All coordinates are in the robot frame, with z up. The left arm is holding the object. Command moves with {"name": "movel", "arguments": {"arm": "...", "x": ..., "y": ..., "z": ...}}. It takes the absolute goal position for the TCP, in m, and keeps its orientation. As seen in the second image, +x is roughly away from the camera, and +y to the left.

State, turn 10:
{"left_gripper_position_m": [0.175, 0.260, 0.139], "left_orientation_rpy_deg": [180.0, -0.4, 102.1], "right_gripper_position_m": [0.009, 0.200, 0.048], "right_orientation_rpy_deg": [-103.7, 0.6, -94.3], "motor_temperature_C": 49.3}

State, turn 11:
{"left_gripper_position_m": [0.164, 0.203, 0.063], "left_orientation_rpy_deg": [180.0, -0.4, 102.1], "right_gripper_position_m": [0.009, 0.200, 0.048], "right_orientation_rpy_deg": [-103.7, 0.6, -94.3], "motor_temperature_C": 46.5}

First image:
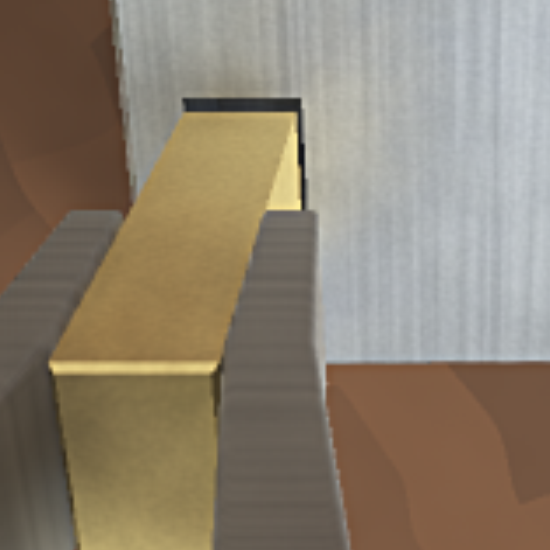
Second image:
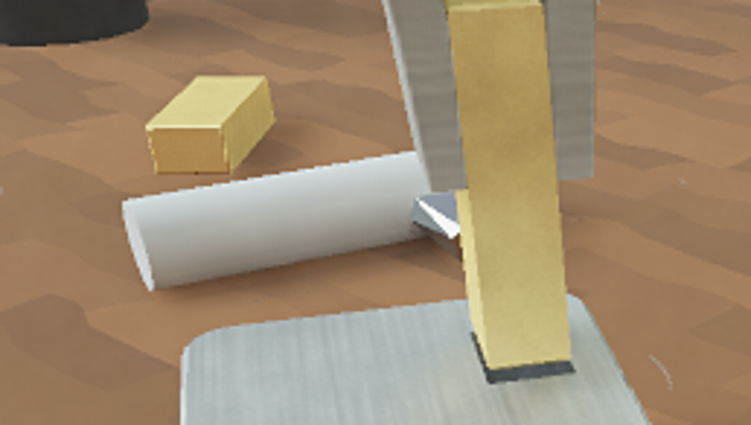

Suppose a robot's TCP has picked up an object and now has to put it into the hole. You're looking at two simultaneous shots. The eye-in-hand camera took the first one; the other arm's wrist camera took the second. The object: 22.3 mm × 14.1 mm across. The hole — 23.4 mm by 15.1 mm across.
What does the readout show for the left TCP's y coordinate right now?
0.203 m

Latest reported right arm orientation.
[-103.7, 0.6, -94.3]
